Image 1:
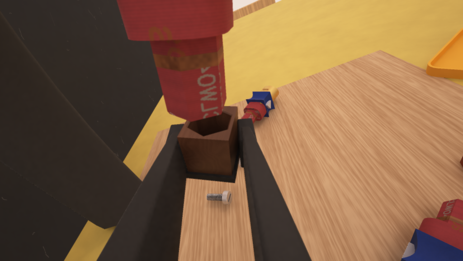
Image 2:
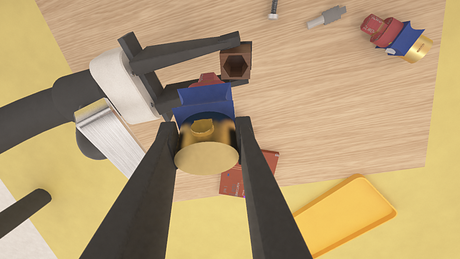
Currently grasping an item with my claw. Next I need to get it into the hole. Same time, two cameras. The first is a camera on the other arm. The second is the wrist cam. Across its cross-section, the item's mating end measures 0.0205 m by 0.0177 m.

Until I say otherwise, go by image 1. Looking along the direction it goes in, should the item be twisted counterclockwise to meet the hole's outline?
No.
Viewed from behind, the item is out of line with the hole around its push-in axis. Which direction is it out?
Counterclockwise
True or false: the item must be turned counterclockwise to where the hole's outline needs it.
False
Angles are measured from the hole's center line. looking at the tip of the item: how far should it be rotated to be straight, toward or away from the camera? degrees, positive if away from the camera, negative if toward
+7°
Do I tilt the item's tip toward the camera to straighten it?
No.
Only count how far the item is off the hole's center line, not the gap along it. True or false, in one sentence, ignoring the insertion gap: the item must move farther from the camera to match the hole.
True, it must move farther from the camera.
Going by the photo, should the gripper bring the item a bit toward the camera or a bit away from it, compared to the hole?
A bit away from the camera, 20.8 mm.
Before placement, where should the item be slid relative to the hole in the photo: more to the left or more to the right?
It should be slid more to the right.
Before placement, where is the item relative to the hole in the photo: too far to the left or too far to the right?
It's too far to the left.
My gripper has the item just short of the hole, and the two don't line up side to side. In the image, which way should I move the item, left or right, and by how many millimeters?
Right, 3.3 mm
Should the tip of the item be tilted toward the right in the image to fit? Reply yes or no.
yes
